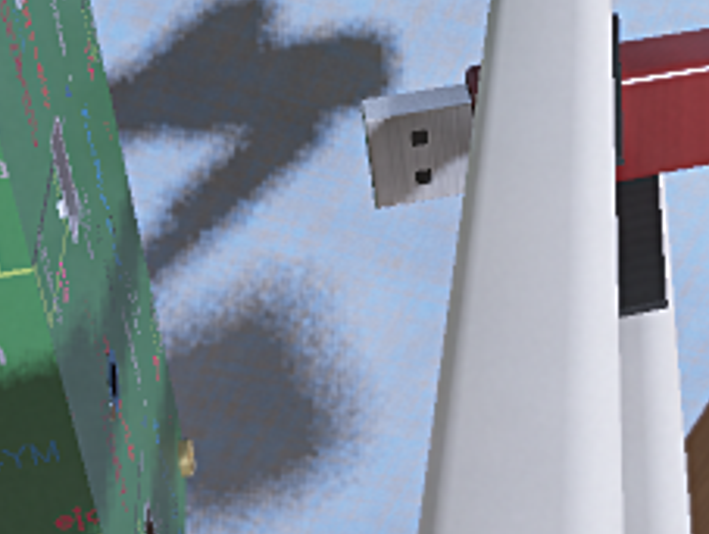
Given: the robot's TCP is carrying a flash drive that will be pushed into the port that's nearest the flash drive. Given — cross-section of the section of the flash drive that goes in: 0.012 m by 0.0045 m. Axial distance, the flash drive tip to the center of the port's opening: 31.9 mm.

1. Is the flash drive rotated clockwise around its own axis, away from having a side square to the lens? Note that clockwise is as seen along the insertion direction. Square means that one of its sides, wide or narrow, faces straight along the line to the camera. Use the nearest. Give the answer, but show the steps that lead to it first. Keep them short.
Across its tip, its midline runs from (361, 110) to (373, 198)
Square to the camera, that would run from (359, 101) to (375, 209)
So it's rolled about 35° counterclockwise
So: no
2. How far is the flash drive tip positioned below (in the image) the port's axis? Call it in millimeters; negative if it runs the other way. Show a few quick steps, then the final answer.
Tip at (367, 155), port at (65, 179)
Gap along the axis ≈ 31.9 mm
Pushed straight in, it lands at (61, 203)
Its miss has a component of 23.2 px down in the image
Scale that way ≈ 9.43 px/mm
Offset = 23.2 / 9.43 = 2.5 mm
So: +2.5
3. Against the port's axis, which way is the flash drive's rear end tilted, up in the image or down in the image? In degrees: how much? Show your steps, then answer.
Tip at (367, 155)
30 mm back along its center line: (628, 110)
If it were straight, that would be at (628, 114)
The difference has a component of 4.1 px up in the image
At about 8.66 px/mm, that's 4.1 / 8.66 = 0.5 mm
Its rear end leans asin(0.5 / 30) = 1° that way, so its tip points down in the image
So: up, 1°
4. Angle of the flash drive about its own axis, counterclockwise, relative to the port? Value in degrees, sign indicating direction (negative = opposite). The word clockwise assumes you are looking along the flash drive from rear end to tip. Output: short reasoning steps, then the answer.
Across its tip, its midline runs from (361, 110) to (373, 198)
Matched to the port, that would run from (361, 110) to (373, 198)
So it's rolled about 0°
So: 0
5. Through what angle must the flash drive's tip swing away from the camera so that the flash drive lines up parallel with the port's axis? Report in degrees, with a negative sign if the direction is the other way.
-1
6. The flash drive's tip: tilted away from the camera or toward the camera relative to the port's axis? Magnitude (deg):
away, 1°
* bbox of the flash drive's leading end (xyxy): [359, 99, 375, 210]
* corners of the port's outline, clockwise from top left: (56, 118), (78, 212), (74, 239), (51, 144)
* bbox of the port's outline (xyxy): [51, 118, 78, 239]
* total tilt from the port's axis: 1°
